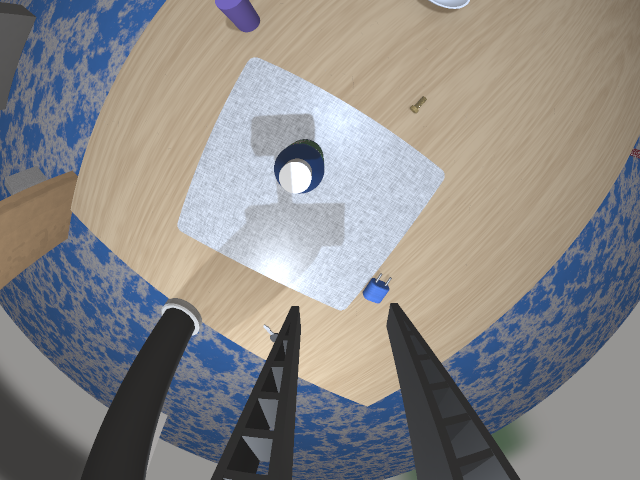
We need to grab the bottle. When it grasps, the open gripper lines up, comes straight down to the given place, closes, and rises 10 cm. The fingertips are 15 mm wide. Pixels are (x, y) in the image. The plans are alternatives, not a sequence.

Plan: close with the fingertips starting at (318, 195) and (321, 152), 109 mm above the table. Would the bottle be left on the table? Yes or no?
Yes

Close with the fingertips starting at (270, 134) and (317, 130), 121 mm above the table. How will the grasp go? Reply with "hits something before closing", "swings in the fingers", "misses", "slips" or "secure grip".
misses

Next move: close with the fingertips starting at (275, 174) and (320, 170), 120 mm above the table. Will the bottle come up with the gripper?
Yes.

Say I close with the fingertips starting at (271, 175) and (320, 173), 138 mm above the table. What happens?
It's held firmly, and lifts cleanly.

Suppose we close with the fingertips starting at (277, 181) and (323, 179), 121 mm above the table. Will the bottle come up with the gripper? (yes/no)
yes

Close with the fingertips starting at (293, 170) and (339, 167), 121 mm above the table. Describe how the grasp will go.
A finger hits the bottle on the way in.
